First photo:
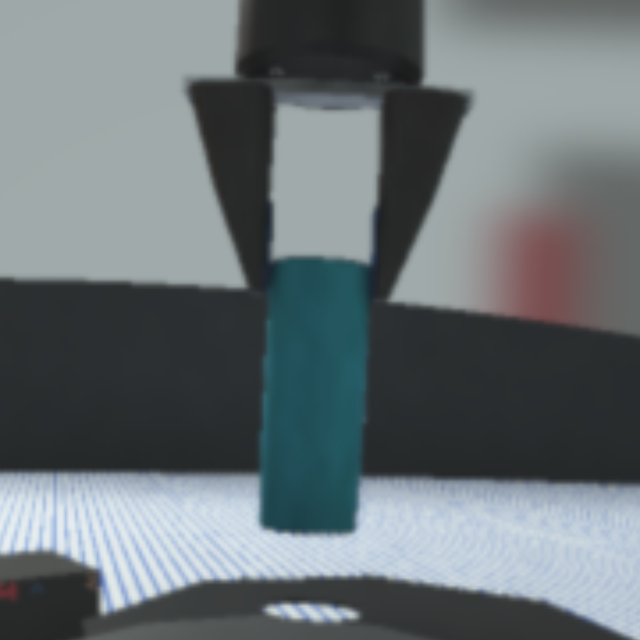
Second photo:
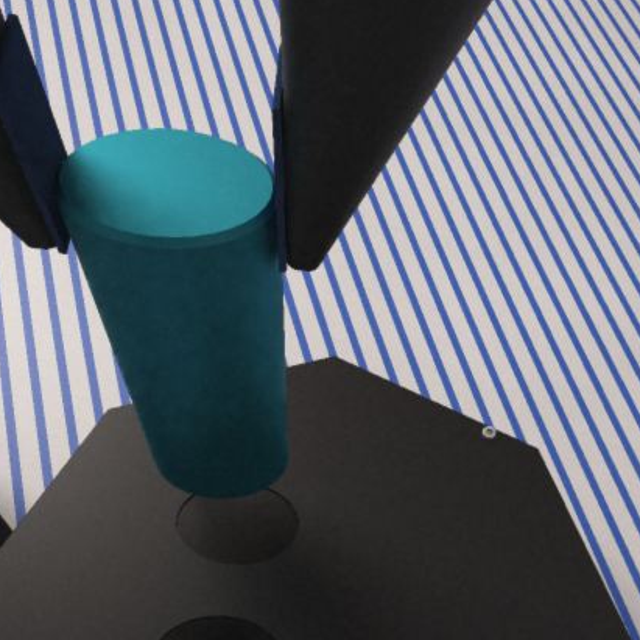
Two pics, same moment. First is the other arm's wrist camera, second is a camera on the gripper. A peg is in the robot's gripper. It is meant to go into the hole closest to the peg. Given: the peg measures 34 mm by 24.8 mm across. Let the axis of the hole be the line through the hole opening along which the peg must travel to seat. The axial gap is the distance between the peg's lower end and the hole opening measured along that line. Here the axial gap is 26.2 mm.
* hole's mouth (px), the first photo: (311, 609)
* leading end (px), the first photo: (307, 529)
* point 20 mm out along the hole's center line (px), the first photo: (314, 552)
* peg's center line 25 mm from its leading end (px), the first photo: (311, 457)
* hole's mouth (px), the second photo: (238, 522)
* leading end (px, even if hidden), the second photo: (222, 456)
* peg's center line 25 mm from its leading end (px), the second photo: (212, 406)
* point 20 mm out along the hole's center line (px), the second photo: (232, 493)
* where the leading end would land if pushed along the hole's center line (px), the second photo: (230, 498)
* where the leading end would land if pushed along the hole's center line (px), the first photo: (303, 603)
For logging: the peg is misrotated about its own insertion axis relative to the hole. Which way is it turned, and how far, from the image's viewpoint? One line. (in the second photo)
counterclockwise 1.7 degrees
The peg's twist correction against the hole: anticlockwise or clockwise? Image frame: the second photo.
The twist correction is clockwise.
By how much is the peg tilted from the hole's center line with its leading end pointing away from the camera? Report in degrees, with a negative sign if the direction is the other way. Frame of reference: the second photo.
0.0
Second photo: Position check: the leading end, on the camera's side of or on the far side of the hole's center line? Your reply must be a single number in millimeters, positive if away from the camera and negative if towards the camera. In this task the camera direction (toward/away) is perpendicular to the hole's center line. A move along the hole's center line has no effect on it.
7.8
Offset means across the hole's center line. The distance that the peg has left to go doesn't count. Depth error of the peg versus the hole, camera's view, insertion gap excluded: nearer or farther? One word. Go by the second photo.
farther
